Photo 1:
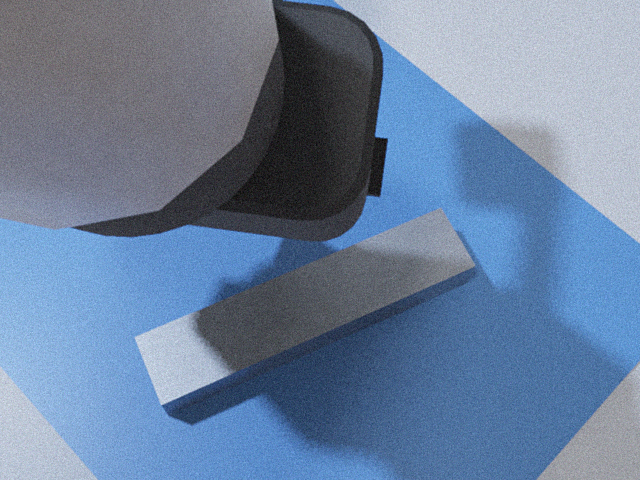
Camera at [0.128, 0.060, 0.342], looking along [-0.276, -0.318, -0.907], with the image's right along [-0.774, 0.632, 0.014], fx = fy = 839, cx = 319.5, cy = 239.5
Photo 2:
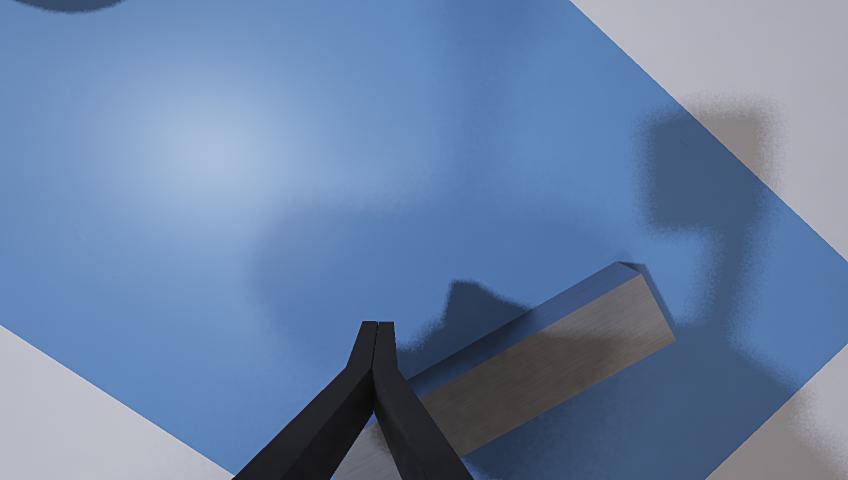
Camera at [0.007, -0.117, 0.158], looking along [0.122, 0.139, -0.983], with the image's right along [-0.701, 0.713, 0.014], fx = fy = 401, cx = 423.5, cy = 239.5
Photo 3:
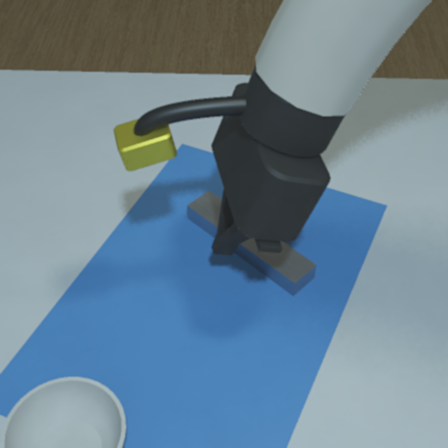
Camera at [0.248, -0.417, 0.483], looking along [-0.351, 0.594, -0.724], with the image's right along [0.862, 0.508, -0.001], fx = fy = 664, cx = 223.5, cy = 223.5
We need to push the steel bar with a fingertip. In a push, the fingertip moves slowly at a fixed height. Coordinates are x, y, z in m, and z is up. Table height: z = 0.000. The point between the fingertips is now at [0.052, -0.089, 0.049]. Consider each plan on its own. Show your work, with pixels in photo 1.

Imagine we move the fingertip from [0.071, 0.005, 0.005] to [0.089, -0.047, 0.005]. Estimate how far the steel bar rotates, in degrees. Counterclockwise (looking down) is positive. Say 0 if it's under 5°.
Center of mass: [308, 308]
Path: [330, 416] to [218, 348]
Looking along the push, its line passes 0.033 m left of the center of mass.
Pushing on the left turns it clockwise.
Answer: -18

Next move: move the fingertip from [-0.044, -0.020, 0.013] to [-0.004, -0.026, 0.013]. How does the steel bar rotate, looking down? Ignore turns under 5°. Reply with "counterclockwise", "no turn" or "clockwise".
Center of mass: [308, 308]
Path: [495, 206] to [420, 248]
Looking along the push, its line passes 0.002 m left of the center of mass.
That leaves almost no lever to turn it.
Answer: no turn

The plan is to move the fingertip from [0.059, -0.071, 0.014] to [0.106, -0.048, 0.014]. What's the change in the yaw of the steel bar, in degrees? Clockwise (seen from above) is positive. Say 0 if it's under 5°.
Center of mass: [308, 308]
Path: [239, 256] to [180, 362]
Looking along the push, its line passes 0.036 m right of the center of mass.
Pushing on the right turns it counterclockwise.
Answer: -17

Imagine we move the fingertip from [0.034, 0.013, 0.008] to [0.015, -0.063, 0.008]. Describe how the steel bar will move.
Center of mass: [308, 308]
Path: [413, 371] to [331, 217]
Looking along the push, its line passes 0.028 m right of the center of mass.
Pushing on the right turns it counterclockwise.
Answer: It slides, and turns counterclockwise by about 40° (seen from above).

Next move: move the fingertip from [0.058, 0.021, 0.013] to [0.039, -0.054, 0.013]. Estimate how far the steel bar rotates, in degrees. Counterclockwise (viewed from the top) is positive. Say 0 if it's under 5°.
Center of mass: [308, 308]
Path: [383, 423] to [300, 257]
Looking along the push, its line passes 0.006 m right of the center of mass.
Pushing on the right turns it counterclockwise.
Answer: 34

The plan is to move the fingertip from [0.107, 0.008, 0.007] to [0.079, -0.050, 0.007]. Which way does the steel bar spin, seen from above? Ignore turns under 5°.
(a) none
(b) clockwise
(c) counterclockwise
Center of mass: [308, 308]
Path: [263, 479] to [233, 325]
Looking along the push, its line passes 0.032 m left of the center of mass.
Pushing on the left turns it clockwise.
Answer: b

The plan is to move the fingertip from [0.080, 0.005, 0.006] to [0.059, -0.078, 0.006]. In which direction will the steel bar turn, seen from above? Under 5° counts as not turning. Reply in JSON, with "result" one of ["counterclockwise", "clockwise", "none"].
Center of mass: [308, 308]
Path: [314, 430] to [231, 251]
Looking along the push, its line passes 0.019 m left of the center of mass.
Pushing on the left turns it clockwise.
Answer: {"result": "clockwise"}
